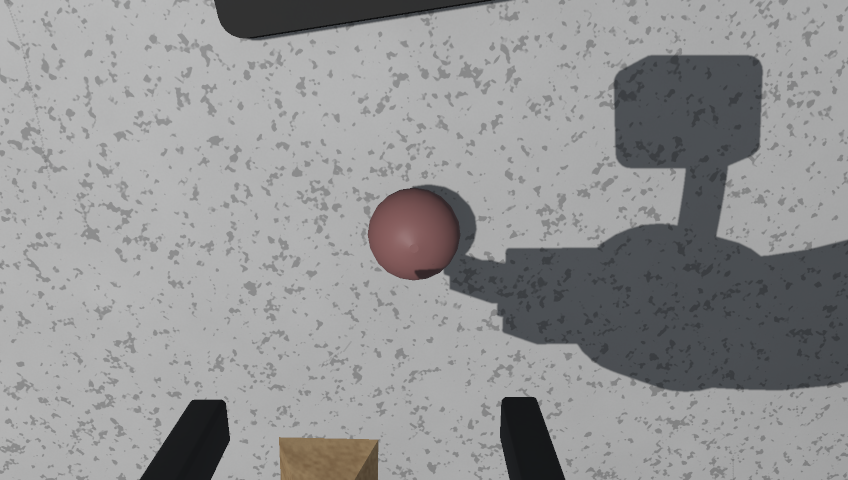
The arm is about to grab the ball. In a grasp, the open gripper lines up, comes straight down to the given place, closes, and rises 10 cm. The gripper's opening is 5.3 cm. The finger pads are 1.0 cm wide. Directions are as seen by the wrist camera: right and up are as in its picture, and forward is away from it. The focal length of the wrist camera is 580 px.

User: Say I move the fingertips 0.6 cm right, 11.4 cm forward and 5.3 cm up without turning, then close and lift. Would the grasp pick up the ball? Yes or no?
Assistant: No

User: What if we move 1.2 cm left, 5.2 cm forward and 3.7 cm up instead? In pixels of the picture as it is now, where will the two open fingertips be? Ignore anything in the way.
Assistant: (247, 235) and (433, 234)

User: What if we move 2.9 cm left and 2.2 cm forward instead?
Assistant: (135, 391) and (363, 389)
